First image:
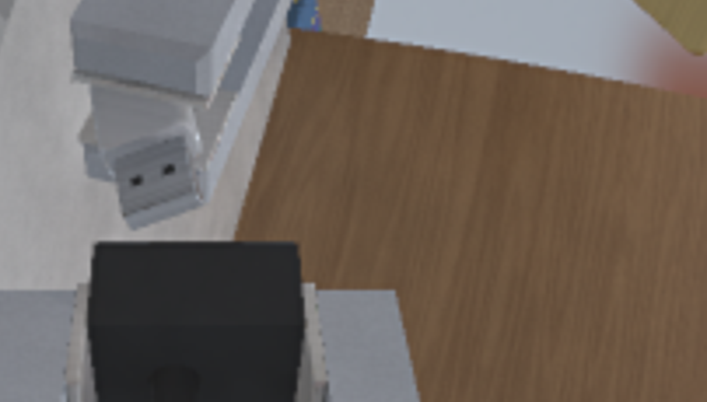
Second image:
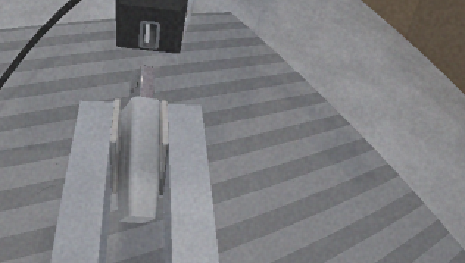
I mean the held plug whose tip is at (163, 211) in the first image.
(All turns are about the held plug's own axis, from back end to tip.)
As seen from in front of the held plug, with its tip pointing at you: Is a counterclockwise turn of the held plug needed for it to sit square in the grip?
no

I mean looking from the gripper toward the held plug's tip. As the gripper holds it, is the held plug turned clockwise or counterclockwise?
clockwise

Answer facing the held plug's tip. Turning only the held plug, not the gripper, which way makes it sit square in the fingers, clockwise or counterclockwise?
clockwise

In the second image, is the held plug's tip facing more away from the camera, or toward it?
away

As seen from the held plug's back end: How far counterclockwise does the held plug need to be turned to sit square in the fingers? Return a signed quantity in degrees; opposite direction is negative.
19
